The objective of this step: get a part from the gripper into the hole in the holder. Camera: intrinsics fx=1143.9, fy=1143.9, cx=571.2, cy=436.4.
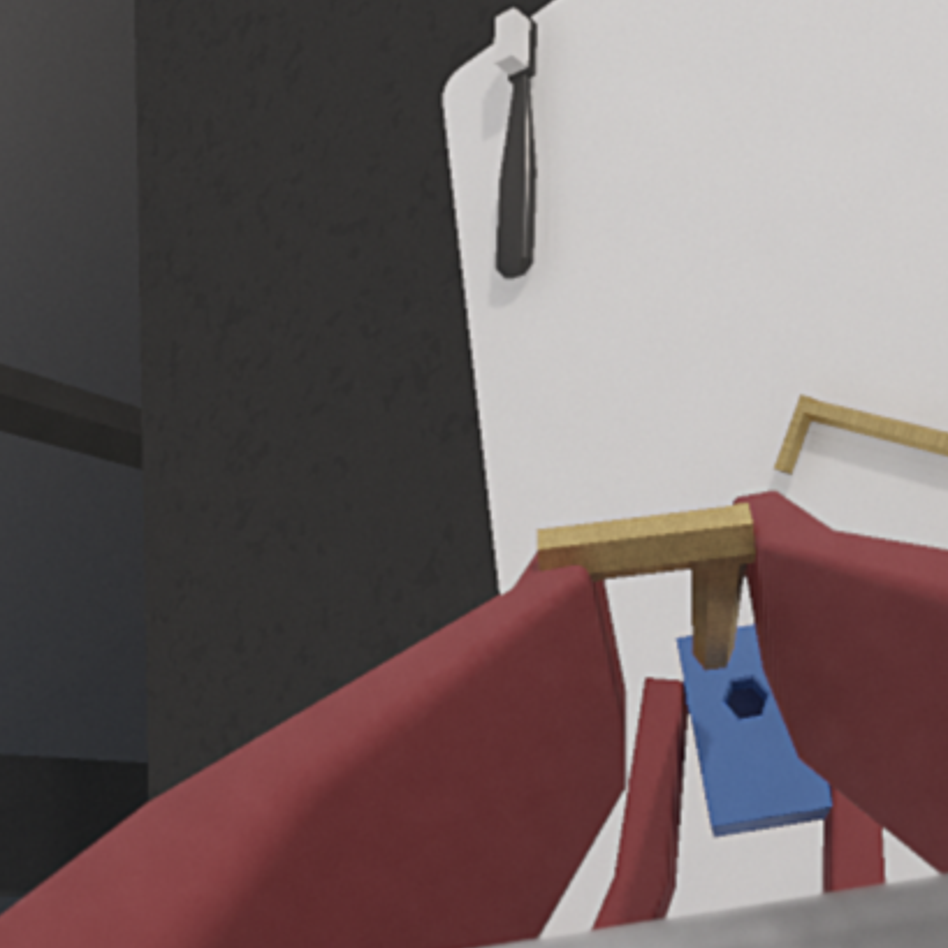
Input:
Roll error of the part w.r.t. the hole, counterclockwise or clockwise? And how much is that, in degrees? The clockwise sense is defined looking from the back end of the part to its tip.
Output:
Clockwise, 2.9 degrees
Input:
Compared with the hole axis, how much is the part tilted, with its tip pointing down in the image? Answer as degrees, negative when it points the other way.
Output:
-0.9
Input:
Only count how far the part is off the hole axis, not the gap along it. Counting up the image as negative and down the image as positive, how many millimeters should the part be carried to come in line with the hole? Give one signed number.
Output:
+4.9 mm
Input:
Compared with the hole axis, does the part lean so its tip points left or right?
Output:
Left
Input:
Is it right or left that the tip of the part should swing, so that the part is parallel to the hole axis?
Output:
Right
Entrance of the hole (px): (746, 698)
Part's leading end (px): (712, 651)
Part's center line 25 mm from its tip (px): (715, 608)
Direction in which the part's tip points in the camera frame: [0.10, 0.39, 0.91]
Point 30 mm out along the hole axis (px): (746, 652)
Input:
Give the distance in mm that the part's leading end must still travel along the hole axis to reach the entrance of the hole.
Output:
Can't tell exactly from nearly end-on: about 8 to 27 mm. A side view would settle it.
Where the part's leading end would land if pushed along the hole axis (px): (714, 667)
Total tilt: 2.5 degrees
